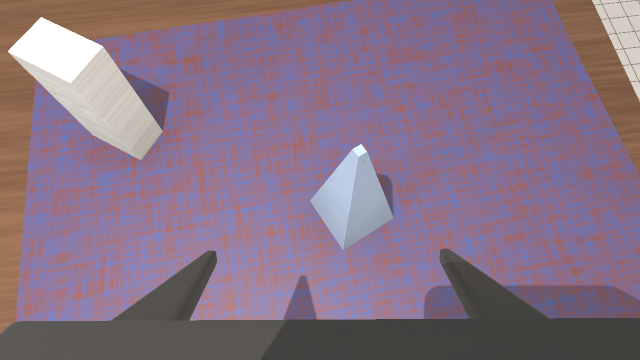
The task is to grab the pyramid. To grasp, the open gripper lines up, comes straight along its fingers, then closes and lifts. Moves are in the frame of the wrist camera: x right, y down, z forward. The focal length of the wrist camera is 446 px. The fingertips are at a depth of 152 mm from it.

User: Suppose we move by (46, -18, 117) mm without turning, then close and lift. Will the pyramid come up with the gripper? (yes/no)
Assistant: no

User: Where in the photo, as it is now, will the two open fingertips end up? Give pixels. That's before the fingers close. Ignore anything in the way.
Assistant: (337, 194) and (463, 192)
